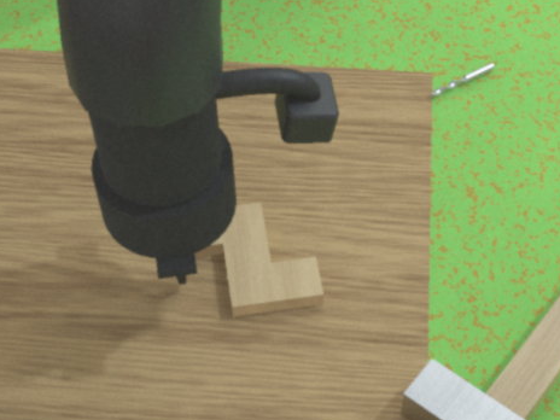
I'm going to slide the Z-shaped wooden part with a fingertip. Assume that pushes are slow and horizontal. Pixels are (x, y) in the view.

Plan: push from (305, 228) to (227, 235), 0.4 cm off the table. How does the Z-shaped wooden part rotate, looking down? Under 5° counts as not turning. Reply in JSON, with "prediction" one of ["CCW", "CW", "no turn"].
{"prediction": "CCW"}
